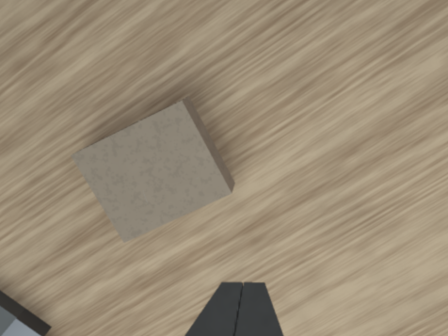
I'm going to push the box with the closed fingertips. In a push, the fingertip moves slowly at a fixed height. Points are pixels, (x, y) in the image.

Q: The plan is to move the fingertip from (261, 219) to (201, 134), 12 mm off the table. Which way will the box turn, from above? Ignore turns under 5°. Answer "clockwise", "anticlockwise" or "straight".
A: anticlockwise
